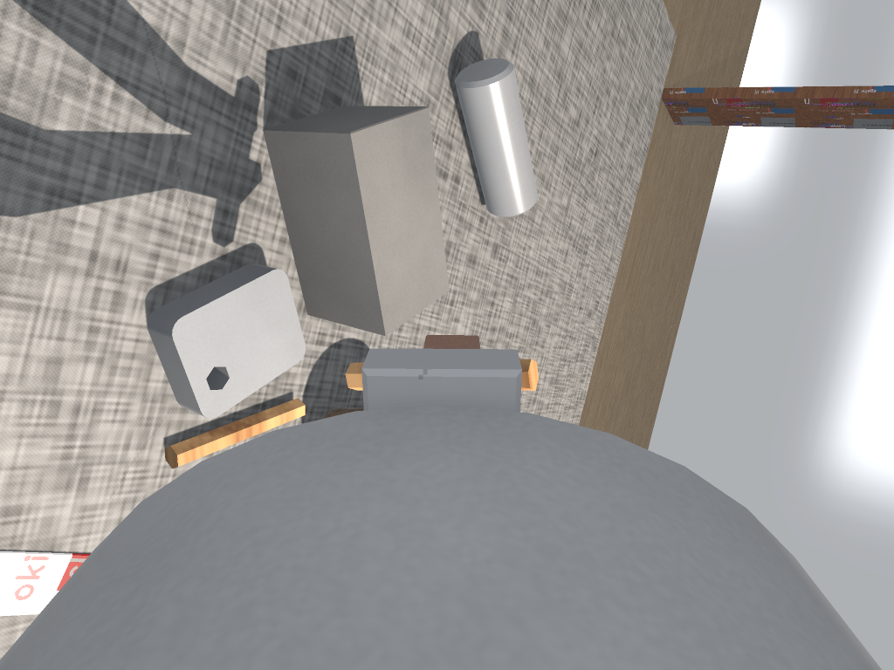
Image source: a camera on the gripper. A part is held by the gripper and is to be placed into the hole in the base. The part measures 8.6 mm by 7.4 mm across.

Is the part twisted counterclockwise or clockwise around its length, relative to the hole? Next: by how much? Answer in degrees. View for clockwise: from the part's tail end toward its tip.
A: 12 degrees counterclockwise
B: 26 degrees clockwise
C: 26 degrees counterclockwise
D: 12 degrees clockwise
D
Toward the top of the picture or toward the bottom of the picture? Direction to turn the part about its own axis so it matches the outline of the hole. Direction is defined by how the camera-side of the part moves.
Down
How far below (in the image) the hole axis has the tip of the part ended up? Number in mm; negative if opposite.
-15
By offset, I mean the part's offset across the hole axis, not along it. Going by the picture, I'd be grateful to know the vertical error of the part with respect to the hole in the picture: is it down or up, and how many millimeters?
Up, 15 mm
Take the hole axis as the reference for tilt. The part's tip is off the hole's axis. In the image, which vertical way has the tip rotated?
Down
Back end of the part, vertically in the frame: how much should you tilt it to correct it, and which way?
16°, down
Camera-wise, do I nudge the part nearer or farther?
nearer
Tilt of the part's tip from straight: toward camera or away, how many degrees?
Toward, 2°
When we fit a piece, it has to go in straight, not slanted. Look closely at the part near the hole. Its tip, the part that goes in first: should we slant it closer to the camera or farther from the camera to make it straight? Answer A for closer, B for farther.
B
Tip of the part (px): (353, 376)
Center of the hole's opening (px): (218, 378)
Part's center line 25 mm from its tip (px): (428, 375)
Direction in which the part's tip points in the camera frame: [-0.90, 0.04, 0.44]
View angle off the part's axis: 55 degrees
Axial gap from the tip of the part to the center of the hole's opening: 49 mm
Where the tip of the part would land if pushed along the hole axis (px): (247, 341)
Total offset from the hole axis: 16 mm
